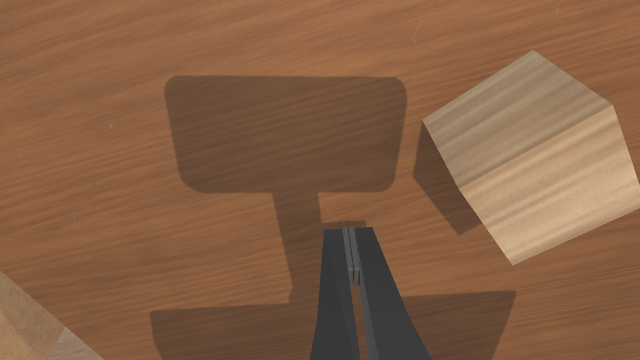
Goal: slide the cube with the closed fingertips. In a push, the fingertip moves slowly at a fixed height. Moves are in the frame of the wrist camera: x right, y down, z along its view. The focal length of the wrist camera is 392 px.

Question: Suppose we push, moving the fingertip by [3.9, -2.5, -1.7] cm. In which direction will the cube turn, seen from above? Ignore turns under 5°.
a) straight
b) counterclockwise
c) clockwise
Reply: a

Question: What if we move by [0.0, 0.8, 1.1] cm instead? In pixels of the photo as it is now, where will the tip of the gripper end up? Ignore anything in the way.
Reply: [345, 253]

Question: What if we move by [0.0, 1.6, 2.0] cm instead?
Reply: [344, 268]

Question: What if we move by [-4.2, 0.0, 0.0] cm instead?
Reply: [228, 235]
